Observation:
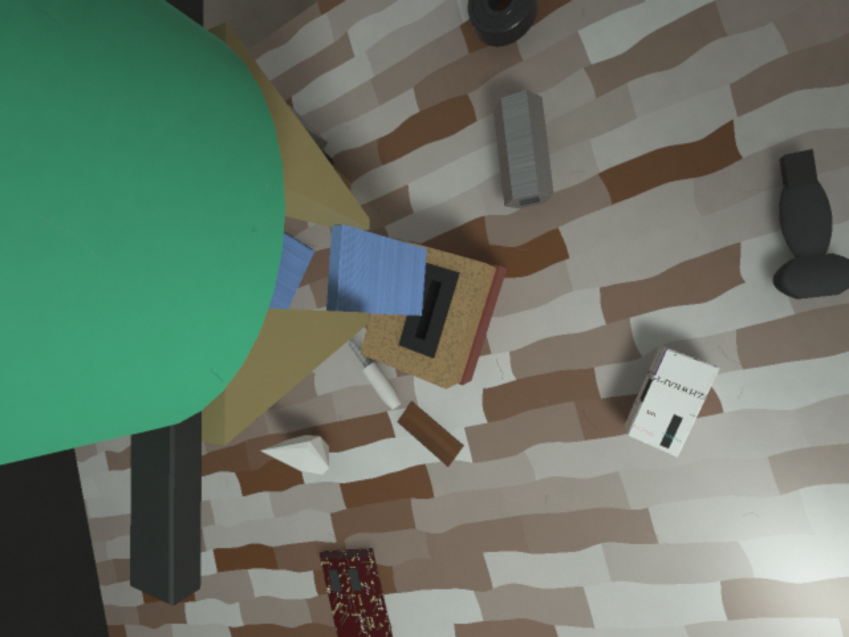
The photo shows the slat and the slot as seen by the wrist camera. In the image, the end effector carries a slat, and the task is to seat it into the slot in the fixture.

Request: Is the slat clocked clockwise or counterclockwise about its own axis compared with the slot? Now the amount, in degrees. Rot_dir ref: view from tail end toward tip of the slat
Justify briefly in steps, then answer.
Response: Across its tip, its midline runs from x=417, y=315 to x=422, y=248
Matched to the slot, that would run from x=410, y=313 to x=428, y=249
So it's rolled about 13° counterclockwise
So: counterclockwise, 13°
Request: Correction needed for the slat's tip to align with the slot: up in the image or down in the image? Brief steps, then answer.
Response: Tip at x=419, y=282, slot at x=427, y=309
Gap along the axis ≈ 18.8 mm
Pushed straight in, it lands at x=436, y=285
Its miss has a component of 25.6 px up in the image
Scale that way ≈ 2.29 px/mm
Offset = 25.6 / 2.29 = 11.2 mm
So: down
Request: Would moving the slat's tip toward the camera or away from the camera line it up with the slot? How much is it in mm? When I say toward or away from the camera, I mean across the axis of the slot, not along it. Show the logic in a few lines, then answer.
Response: Tip at x=419, y=282, slot at x=427, y=309
Gap along the axis ≈ 18.8 mm
Pushed straight in, it lands at x=436, y=285
Its miss has a component of 6.2 px toward the camera
Scale that way ≈ 2.13 px/mm
Offset = 6.2 / 2.13 = 2.9 mm
So: away, 2.9 mm
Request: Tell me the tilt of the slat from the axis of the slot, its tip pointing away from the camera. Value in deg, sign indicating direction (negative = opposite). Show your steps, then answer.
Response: If it were straight, the slat would be seen about 23° from end-on
It's seen about 34° from end-on
Its tail end leans 34 - 23 = 11° away from the camera, so its tip points toward the camera
So: -11
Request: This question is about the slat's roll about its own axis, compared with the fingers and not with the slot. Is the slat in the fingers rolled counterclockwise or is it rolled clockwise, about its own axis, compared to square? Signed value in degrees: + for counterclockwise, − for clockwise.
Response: -5
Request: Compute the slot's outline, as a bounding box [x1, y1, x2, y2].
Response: [414, 279, 441, 340]
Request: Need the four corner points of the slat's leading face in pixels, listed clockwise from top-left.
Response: x=417, y=248, x=427, y=248, x=421, y=315, x=412, y=314
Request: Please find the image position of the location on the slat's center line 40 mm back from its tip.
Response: x=348, y=270
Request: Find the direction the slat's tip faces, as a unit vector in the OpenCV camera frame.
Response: [0.55, 0.02, 0.84]
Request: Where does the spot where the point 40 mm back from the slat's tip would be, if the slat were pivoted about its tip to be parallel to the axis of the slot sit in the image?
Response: x=368, y=273
